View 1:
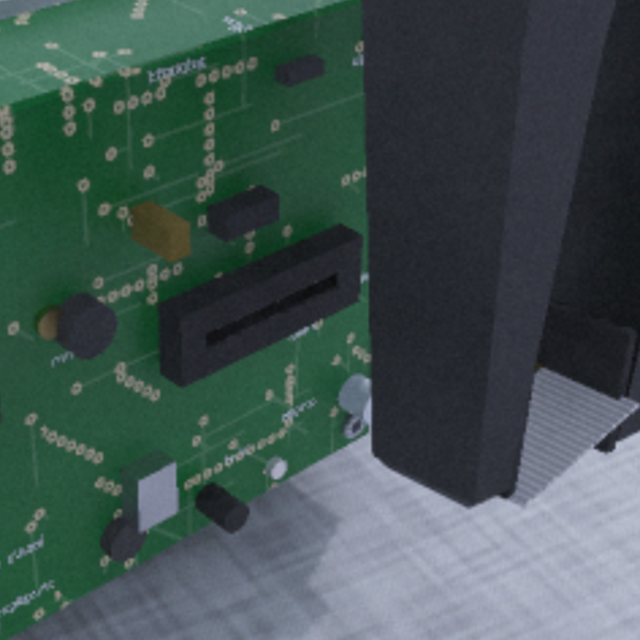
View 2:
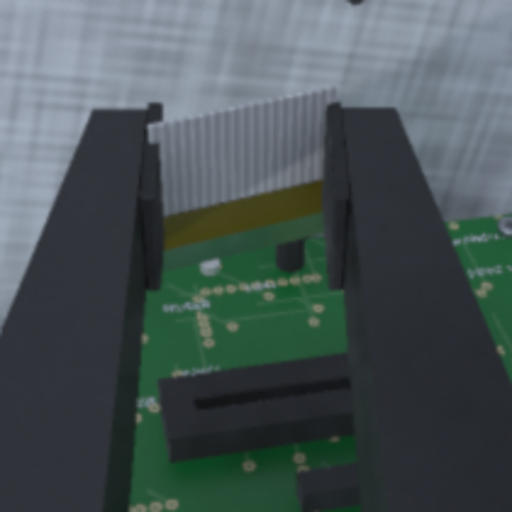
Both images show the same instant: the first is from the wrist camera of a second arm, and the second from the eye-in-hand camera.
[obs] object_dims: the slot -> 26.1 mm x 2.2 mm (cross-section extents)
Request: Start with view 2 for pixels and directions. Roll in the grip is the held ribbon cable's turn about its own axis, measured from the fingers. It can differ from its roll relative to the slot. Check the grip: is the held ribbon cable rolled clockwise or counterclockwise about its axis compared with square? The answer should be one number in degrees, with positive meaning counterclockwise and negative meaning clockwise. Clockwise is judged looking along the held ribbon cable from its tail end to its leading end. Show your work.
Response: Across its leading end, its midline runs from (158, 271) to (328, 229)
Square in the fingers, that would run from (155, 250) to (335, 249)
So it's rolled about 19° counterclockwise
Answer: 19

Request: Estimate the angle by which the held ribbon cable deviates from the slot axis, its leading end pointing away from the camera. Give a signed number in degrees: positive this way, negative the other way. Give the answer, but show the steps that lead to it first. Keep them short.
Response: If it were straight, the held ribbon cable would be seen about 50° from end-on
It's seen about 45° from end-on
Its tail end leans 50 - 45 = 5° closer to the camera, so its leading end points farther from the camera
Answer: 5

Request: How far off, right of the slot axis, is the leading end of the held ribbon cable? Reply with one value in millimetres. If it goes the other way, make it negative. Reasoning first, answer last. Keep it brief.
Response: Leading end at (245, 249), slot at (282, 391)
Gap along the axis ≈ 26.9 mm
Pushed straight in, it lands at (243, 388)
Its miss has a component of 38.4 px left
Scale that way ≈ 6.71 px/mm
Offset = 38.4 / 6.71 = 5.7 mm
Answer: -5.7

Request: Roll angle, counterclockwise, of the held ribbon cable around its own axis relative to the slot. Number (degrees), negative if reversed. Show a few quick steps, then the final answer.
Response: Across its leading end, its midline runs from (158, 271) to (328, 229)
Matched to the slot, that would run from (156, 262) to (332, 237)
So it's rolled about 8° counterclockwise
Answer: 8

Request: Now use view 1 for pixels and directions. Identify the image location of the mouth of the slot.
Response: (275, 309)

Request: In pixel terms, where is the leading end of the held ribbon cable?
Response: (435, 383)

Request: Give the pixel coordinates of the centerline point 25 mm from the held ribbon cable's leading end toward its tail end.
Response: (583, 454)

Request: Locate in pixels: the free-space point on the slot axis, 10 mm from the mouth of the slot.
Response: (323, 337)

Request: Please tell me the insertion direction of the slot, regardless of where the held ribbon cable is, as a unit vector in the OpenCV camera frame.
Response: [-0.71, -0.41, 0.57]

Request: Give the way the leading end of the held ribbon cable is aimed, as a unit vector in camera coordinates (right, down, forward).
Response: [-0.73, -0.34, 0.59]

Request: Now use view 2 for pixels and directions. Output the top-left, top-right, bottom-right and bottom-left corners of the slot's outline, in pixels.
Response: (194, 398), (364, 373), (368, 384), (196, 409)

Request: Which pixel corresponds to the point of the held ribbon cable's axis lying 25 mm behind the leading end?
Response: (244, 105)

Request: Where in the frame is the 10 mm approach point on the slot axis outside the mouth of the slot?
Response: (283, 342)

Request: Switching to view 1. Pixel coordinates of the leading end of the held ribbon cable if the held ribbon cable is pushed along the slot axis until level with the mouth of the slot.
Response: (302, 305)
